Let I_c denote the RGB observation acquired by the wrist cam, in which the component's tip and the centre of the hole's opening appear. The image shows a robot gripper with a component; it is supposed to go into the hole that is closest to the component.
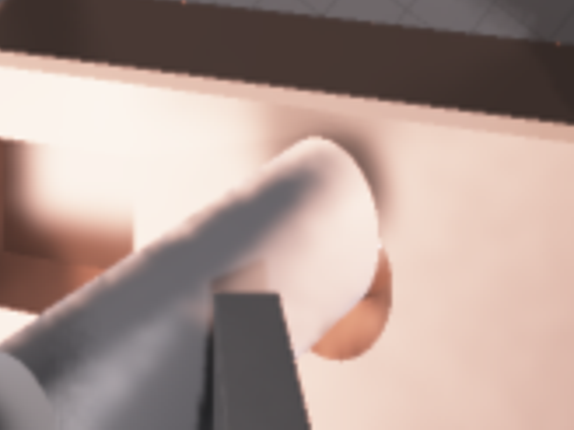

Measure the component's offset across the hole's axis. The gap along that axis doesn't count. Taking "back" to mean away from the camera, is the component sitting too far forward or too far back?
too far forward
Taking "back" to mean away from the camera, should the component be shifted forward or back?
back
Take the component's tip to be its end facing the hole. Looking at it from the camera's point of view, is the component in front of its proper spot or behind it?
front
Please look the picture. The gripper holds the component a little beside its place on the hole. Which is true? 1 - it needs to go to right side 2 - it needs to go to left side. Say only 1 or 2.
1
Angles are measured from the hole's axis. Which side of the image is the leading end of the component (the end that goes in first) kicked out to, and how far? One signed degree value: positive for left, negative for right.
-22°
